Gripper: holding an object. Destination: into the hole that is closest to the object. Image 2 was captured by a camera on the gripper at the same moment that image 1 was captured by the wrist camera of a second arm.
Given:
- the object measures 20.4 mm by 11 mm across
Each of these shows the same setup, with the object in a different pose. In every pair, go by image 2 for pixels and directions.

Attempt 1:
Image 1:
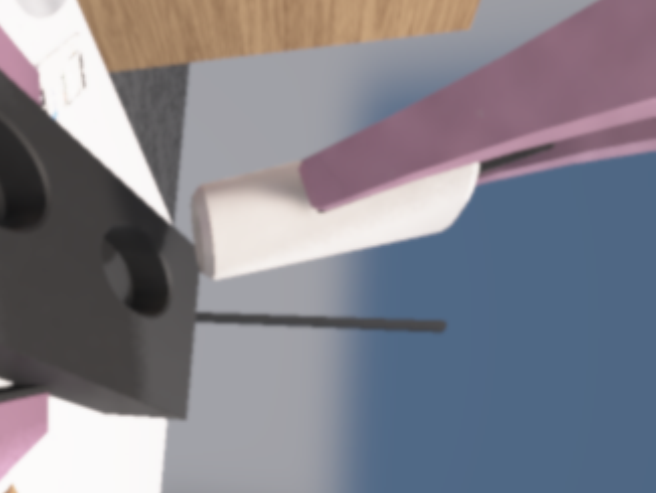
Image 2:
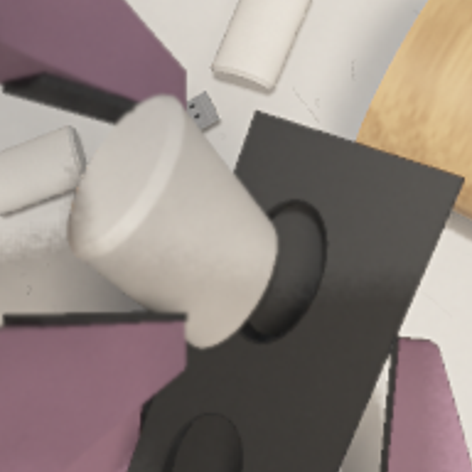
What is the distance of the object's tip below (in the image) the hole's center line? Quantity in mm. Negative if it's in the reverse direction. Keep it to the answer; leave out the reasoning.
1.0
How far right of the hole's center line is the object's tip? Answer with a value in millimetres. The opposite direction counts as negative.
-4.1
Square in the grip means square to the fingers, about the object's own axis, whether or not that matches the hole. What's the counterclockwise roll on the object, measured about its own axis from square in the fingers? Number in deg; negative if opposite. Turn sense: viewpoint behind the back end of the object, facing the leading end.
-20
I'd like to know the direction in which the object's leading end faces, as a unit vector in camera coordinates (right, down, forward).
[0.48, 0.34, 0.81]
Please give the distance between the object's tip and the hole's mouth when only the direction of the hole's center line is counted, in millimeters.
9.6 mm

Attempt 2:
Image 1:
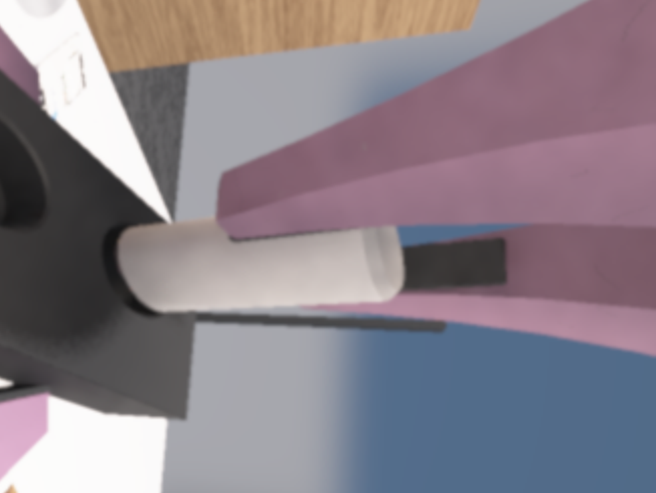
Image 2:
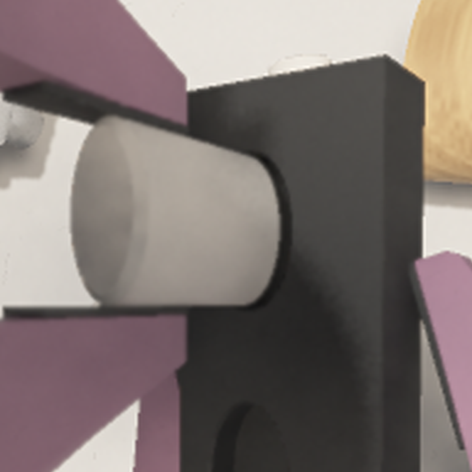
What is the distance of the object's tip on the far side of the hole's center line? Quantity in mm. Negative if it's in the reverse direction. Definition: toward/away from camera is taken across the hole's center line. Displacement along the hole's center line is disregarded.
0.0
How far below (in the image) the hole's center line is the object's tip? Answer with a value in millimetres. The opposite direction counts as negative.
0.0
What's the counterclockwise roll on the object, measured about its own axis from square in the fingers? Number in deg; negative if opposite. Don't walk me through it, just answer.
0
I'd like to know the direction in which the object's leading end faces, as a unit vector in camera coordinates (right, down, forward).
[0.60, -0.02, 0.80]
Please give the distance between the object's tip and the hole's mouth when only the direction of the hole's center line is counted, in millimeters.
0.8 mm
